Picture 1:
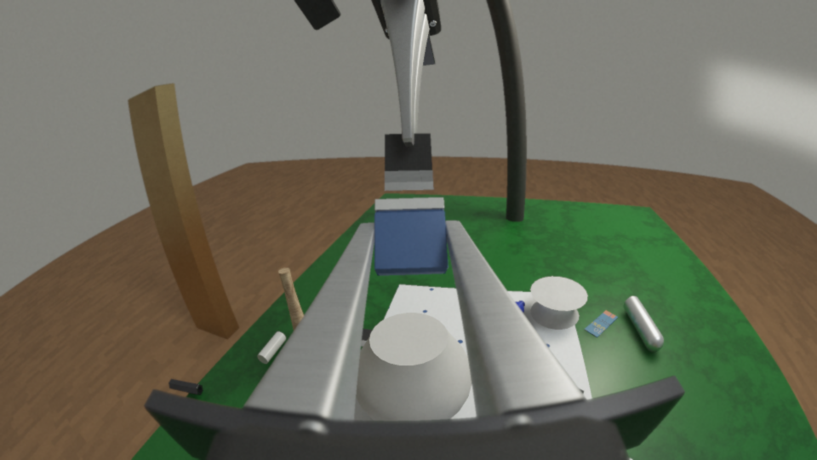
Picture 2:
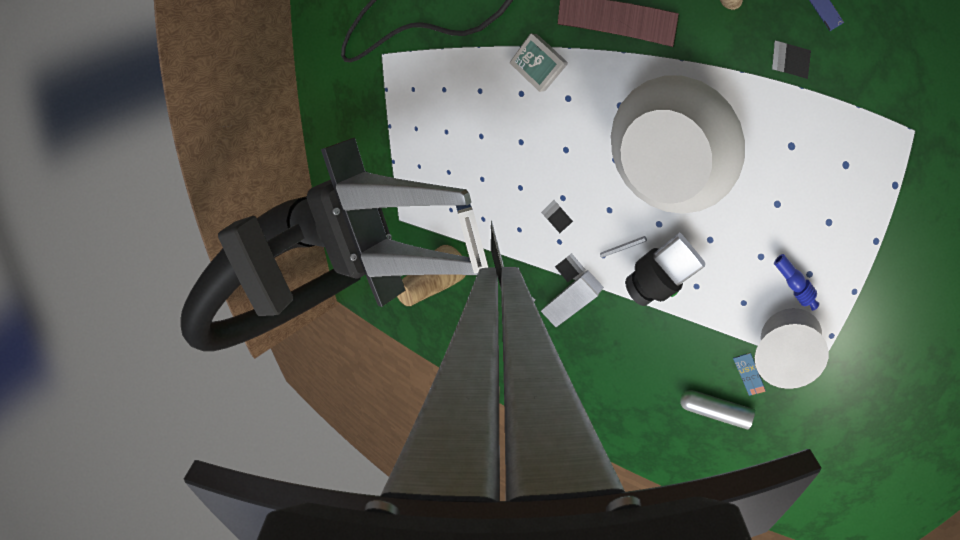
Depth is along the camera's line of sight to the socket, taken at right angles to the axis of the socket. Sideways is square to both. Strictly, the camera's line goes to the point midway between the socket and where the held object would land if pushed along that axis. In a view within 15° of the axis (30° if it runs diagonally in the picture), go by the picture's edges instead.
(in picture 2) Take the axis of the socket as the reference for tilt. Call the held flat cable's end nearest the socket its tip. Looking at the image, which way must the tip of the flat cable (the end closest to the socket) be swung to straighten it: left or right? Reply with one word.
left

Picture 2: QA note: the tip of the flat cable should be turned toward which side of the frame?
Left

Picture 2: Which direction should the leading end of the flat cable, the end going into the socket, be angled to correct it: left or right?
left

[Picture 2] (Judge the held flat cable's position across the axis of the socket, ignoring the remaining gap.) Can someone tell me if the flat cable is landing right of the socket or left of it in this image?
It's landing right of it.

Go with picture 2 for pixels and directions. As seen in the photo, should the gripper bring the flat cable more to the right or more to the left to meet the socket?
It should bring it more to the left.

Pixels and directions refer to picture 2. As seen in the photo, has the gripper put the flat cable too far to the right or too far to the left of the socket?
It has put it too far to the right.

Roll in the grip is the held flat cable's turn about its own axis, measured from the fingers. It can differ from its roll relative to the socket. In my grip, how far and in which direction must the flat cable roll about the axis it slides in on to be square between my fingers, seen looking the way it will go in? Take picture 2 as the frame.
12° clockwise

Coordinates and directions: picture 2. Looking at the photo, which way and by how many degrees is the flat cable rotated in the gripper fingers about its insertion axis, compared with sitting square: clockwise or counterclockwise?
counterclockwise, 12°
